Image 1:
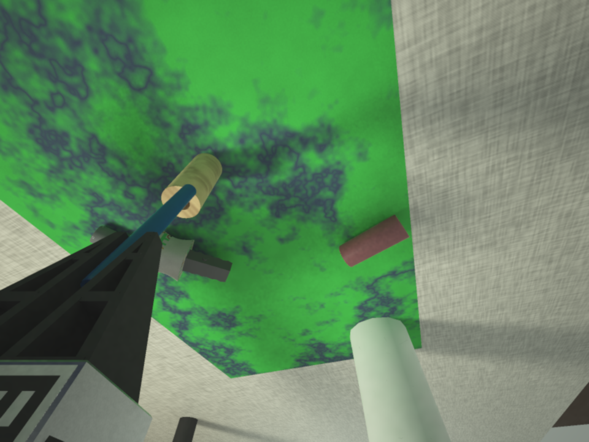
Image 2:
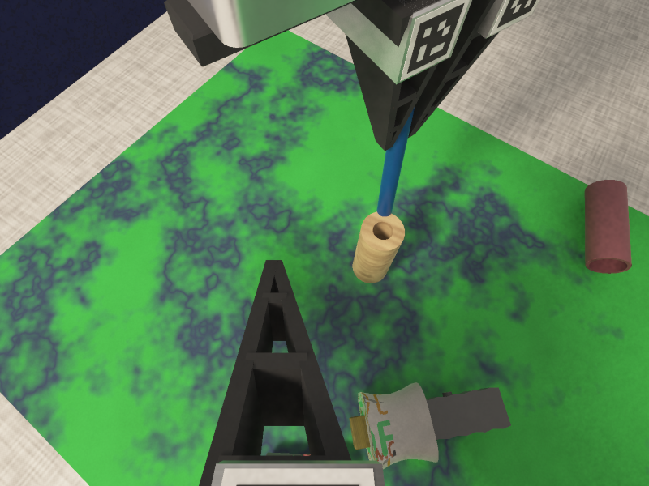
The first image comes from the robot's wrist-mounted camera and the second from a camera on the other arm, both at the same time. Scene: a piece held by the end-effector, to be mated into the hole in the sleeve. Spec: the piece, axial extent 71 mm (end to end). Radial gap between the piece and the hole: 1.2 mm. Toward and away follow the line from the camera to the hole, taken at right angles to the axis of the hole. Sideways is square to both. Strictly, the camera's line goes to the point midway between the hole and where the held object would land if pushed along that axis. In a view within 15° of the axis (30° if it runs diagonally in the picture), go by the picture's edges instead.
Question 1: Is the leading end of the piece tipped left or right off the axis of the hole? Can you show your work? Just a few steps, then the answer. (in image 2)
Leading end at (384, 210)
30 mm back along its center line: (391, 170)
If it were straight, that would be at (395, 175)
The difference has a component of 5.6 px left
At about 2.4 px/mm, that's 5.6 / 2.4 = 2.3 mm
Its tail end leans asin(2.3 / 30) = 4° that way, so its leading end points right
=> right
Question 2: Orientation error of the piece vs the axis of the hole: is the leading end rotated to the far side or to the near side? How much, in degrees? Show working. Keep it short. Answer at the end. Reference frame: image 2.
If it were straight, the piece would be seen about 31° from end-on
It's seen about 35° from end-on
Its tail end leans 35 - 31 = 4° to the far side, so its leading end points to the near side
=> 4° to the near side
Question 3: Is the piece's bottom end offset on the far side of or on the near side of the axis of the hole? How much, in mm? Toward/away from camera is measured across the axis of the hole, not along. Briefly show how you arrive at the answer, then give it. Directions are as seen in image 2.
Image 2: leading end at (384, 210), hole at (382, 230)
Image 1: leading end at (189, 190), hole at (181, 202)
Let g be the gap along the axis, d the offset away from image 2's camera, and s the offset to the right in image 2
s ≈ -2.5 mm
In image 2 it looks 9.6 mm out along the axis: 0.47 g + 0.89 d + 0.01 s = 9.6
In image 1 it looks -8.0 mm out along the axis: 0.64 g - 0.75 d + 0.15 s = -8.0
Solving: g = 0.5 mm, d = 10.6 mm
=> 10.6 mm to the far side
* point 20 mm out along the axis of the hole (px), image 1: (165, 224)
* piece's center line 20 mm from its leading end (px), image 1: (173, 207)
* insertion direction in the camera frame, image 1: [0.00, -0.59, 0.81]
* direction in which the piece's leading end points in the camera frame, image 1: [-0.01, -0.50, 0.86]
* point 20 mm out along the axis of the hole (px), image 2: (390, 210)
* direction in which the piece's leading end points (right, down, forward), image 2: [0.04, 0.49, 0.87]
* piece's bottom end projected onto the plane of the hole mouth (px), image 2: (384, 211)
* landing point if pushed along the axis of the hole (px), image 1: (189, 189)
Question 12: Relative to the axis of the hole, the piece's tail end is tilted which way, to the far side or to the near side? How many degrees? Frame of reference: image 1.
5° to the near side
